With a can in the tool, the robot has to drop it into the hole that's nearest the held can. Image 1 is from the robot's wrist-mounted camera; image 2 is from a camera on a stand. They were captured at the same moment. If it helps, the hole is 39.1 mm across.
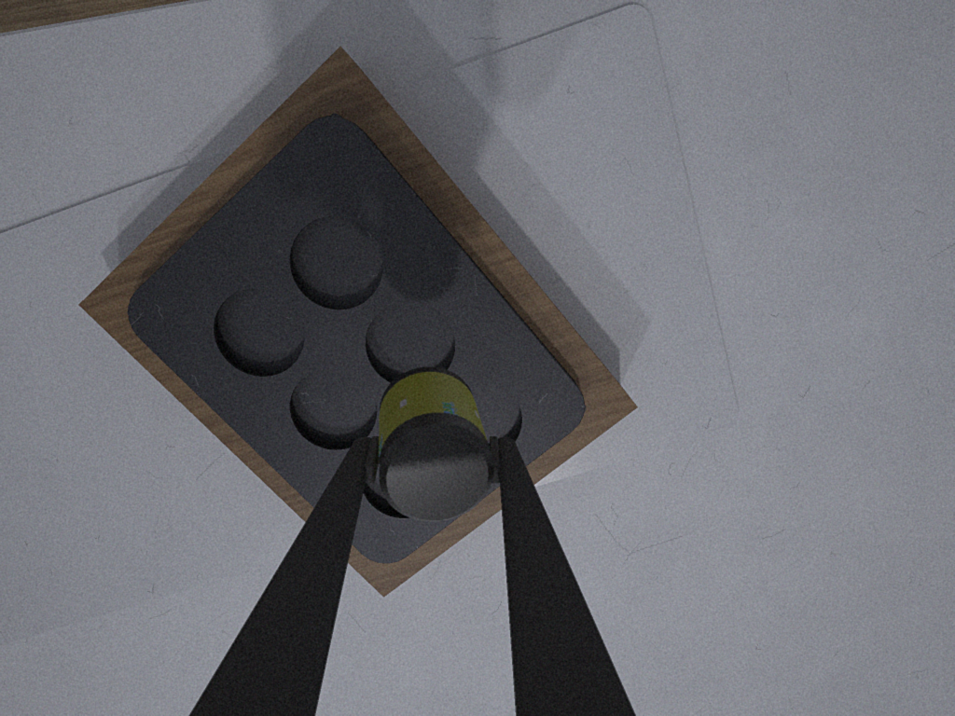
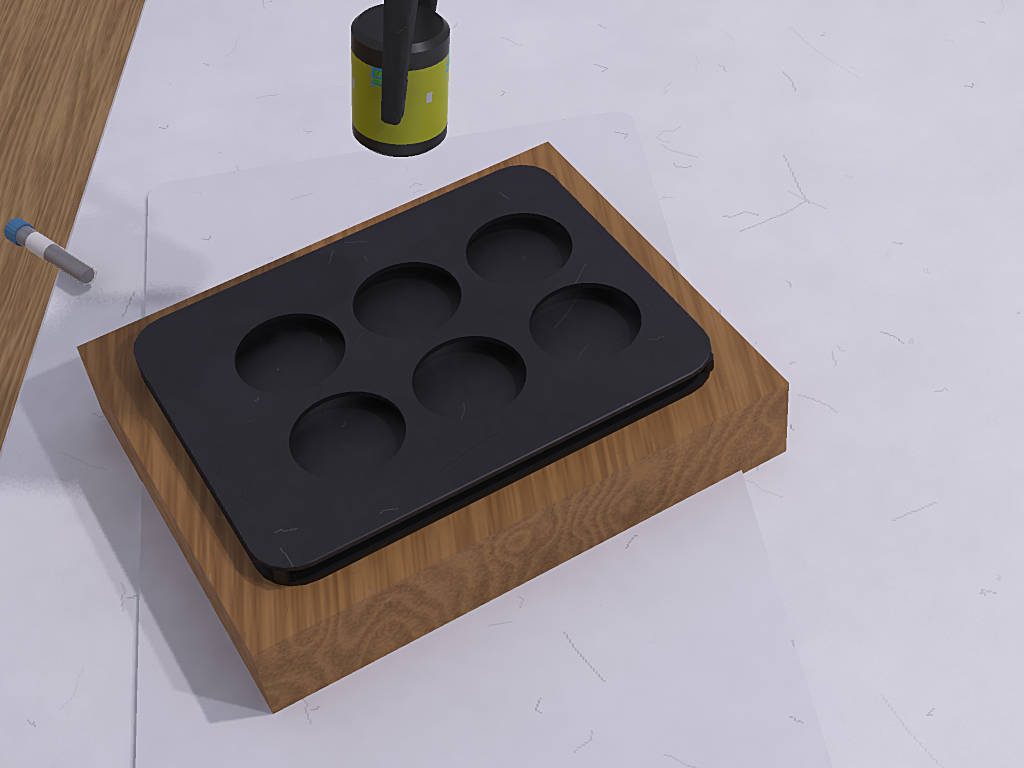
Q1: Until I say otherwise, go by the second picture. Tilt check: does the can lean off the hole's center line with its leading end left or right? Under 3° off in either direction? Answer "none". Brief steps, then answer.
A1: Leading end at (399, 134)
10 mm back along its center line: (399, 108)
If it were straight, that would be at (395, 110)
The difference has a component of 4.8 px right
At about 3.05 px/mm, that's 4.8 / 3.05 = 1.6 mm
Its back end leans asin(1.6 / 10) = 9° that way, so its leading end points left
So: Left

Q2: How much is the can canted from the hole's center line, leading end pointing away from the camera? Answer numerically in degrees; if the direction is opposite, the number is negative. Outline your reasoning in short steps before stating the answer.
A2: Leading end at (399, 134)
10 mm back along its center line: (399, 108)
If it were straight, that would be at (395, 110)
The difference has a component of 1.5 px away from the camera
At about 1.85 px/mm, that's 1.5 / 1.85 = 0.8 mm
Its back end leans asin(0.8 / 10) = 5° that way, so its leading end points towards the camera
So: -5

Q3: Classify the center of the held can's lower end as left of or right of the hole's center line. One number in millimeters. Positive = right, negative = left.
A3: 7.7

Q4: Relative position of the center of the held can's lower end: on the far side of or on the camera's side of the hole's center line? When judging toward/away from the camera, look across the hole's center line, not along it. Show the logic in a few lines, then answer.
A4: The second picture: leading end at (399, 134), hole at (407, 299)
The first picture: leading end at (427, 407), hole at (410, 345)
Let g be the gap along the axis, d the offset away from the second picture's camera, and s the offset to the right in the second picture
s ≈ 7.7 mm
In the second picture it looks 54.1 mm out along the axis: 0.73 g + 0.68 d - 0.01 s = 54.1
In the first picture it looks 17.5 mm out along the axis: 0.27 g - 0.62 d + 0.73 s = 17.5
Solving: g = 65.5 mm, d = 9.4 mm
So: Far side

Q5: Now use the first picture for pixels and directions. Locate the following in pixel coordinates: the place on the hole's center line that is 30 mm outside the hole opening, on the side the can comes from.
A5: (403, 365)

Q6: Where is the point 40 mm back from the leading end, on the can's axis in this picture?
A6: (437, 476)

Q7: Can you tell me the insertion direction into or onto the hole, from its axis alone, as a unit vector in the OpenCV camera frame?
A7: [0.00, -0.27, 0.96]

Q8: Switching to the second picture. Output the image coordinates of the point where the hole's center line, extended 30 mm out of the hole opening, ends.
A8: (395, 236)

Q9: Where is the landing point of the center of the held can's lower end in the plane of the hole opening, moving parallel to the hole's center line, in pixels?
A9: (424, 278)

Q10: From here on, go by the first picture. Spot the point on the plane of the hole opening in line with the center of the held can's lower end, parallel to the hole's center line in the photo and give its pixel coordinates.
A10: (436, 354)

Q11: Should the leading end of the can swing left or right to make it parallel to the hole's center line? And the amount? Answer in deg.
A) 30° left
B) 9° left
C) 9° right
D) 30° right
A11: C

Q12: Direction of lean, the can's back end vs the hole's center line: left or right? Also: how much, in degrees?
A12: Right, 9°

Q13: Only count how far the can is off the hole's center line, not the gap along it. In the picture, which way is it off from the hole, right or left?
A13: right

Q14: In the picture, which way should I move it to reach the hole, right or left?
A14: left
